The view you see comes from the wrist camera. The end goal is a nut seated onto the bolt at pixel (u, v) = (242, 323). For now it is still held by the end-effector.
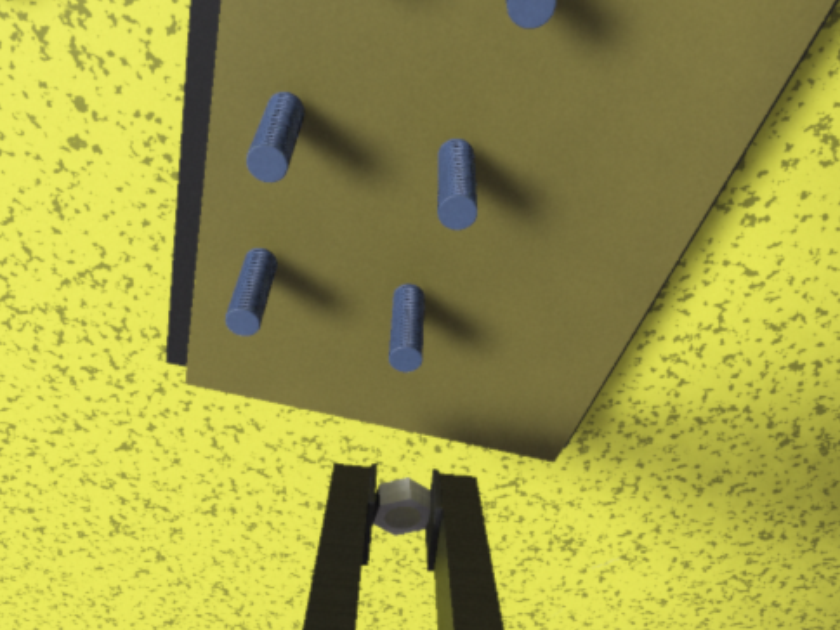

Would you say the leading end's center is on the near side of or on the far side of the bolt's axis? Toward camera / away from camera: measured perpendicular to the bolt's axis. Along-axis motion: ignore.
Far side
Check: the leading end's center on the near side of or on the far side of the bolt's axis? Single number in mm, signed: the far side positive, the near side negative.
26.5
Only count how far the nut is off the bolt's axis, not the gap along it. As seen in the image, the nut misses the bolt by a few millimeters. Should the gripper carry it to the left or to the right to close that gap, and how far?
To the left, 31.8 mm
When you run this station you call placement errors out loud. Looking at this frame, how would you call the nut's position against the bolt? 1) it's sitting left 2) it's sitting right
2
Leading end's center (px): (400, 495)
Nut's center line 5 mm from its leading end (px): (402, 517)
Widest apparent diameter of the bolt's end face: 36 px
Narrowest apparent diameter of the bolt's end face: 26 px
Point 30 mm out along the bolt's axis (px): (200, 459)
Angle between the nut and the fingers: 22°
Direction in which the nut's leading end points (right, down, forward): [-0.06, -0.69, 0.73]
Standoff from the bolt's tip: 9.4 mm
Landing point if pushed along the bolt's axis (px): (403, 457)
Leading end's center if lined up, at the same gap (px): (230, 360)
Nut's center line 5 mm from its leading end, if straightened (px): (399, 517)
